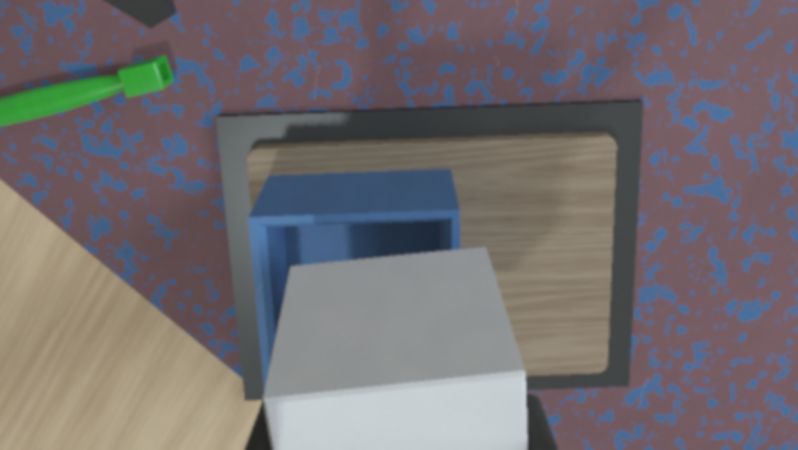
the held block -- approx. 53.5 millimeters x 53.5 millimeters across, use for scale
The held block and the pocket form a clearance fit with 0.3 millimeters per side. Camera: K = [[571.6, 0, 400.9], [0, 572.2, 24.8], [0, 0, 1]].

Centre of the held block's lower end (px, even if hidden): [396, 336]
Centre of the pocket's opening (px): [359, 307]
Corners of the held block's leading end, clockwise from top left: [294, 266], [482, 247], [490, 400], [315, 419]
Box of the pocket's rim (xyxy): [264, 223, 448, 386]
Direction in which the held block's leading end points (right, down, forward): [-0.05, -0.24, 0.97]
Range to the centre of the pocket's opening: 19.7 cm
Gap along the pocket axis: 0.0131 m
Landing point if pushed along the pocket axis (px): [396, 305]

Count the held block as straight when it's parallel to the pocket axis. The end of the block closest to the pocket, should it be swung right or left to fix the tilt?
It should be swung right.

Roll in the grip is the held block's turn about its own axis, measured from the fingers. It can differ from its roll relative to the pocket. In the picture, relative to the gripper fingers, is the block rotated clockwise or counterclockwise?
It's rotated counterclockwise.

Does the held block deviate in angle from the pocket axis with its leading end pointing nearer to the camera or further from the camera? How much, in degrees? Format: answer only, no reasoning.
Nearer, 3 deg

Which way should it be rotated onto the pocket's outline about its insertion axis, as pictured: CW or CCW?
CW
